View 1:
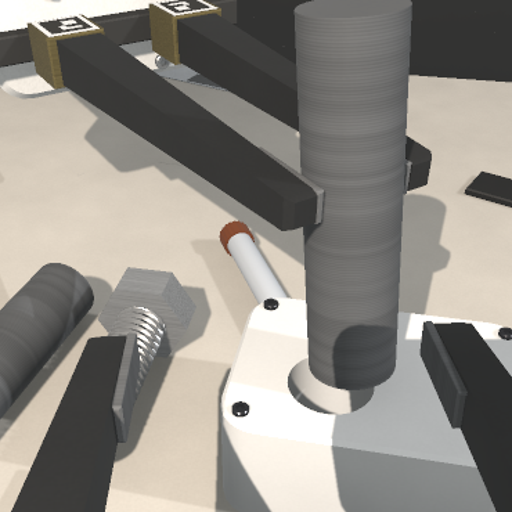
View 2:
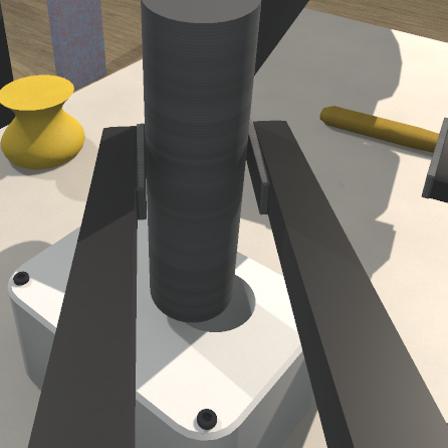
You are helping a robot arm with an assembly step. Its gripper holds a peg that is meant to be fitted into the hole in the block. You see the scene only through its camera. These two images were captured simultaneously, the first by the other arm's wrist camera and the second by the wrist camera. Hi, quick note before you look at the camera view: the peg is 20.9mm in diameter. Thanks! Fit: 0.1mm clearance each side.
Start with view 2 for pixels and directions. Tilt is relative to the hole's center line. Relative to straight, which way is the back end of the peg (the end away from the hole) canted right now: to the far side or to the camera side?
Camera side
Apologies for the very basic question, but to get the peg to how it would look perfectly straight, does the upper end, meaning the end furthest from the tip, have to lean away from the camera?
Yes
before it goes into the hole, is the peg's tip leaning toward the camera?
no
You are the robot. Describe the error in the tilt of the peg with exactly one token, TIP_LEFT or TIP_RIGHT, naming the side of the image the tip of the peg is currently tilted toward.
TIP_LEFT
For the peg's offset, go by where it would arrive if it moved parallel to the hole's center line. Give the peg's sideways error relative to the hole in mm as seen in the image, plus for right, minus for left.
-5.7 mm
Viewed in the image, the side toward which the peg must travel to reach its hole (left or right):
Right
